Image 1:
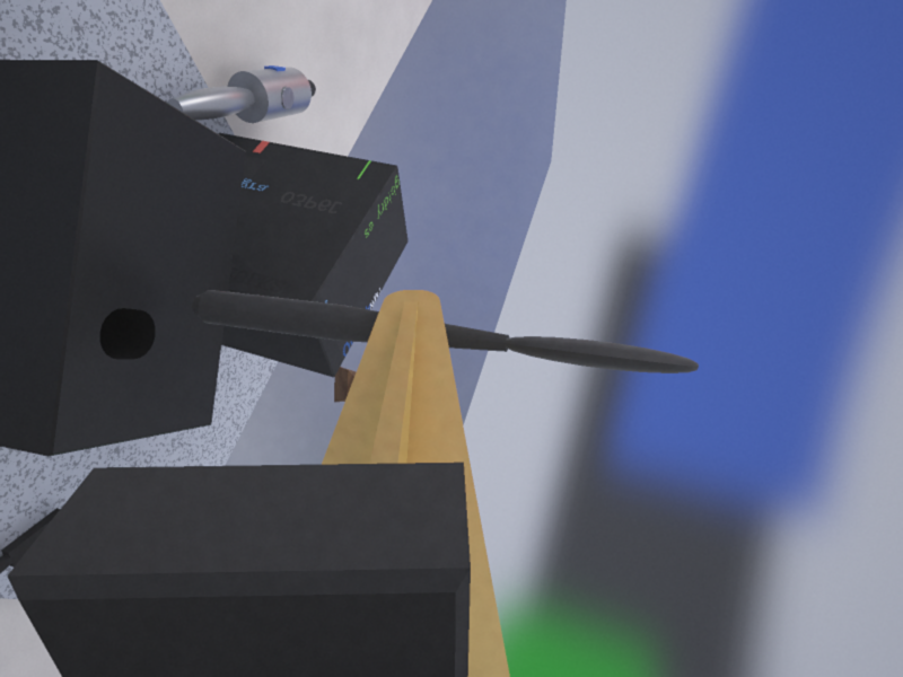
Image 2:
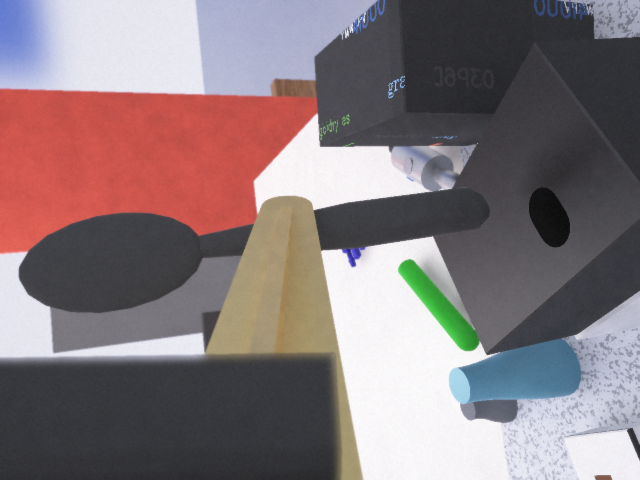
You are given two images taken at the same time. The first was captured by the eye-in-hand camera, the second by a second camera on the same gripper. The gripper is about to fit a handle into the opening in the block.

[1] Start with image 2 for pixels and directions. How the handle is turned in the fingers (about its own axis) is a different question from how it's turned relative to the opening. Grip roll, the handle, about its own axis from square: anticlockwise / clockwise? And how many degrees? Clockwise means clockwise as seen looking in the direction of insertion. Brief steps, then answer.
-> Across its leading end, its midline runs from [476, 195] to [488, 217]
Square in the fingers, that would run from [474, 201] to [490, 212]
So it's rolled about 28° clockwise
Answer: 28° clockwise
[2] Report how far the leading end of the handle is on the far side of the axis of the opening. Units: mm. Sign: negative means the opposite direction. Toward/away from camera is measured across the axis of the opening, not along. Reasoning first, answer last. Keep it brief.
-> Image 2: leading end at [482, 206], opening at [548, 217]
Image 1: leading end at [202, 305], opening at [129, 334]
Let g be the gap along the axis, d the offset away from image 2's camera, and s the offset downward in image 2
s ≈ -5.7 mm
In image 2 it looks 16.9 mm out along the axis: 0.77 g + 0.63 d + 0.02 s = 16.9
In image 1 it looks -10.1 mm across the axis (down is positive): -0.89 d - 0.45 s = -10.1
Solving: g = 10.5 mm, d = 14.2 mm
Answer: 14.2
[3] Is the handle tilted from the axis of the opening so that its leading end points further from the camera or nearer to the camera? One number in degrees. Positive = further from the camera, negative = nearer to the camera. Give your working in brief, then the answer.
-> If it were straight, the handle would be seen about 57° from end-on
It's seen about 57° from end-on
Its rear end leans 57 - 57 = 0°
Answer: 0
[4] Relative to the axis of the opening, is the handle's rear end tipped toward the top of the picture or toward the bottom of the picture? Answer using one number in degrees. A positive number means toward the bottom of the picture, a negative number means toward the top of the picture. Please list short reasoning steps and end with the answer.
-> Leading end at [482, 206]
50 mm back along its center line: [318, 230]
If it were straight, that would be at [318, 230]
The difference has a component of 0.0 px toward the top of the picture
At about 3.74 px/mm, that's 0.0 / 3.74 = 0.0 mm
Its rear end leans asin(0.0 / 50) = 0° that way
Answer: 0
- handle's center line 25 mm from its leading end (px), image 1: [287, 316]
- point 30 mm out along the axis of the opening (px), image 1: [236, 349]
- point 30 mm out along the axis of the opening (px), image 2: [449, 232]
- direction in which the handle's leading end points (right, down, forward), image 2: [0.96, -0.14, 0.26]
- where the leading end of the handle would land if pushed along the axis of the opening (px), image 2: [512, 202]
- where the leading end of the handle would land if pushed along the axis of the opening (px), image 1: [169, 301]
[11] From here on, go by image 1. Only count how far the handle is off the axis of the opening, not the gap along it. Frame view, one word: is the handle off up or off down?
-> up
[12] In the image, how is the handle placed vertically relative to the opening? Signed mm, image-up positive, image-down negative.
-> +9.6 mm
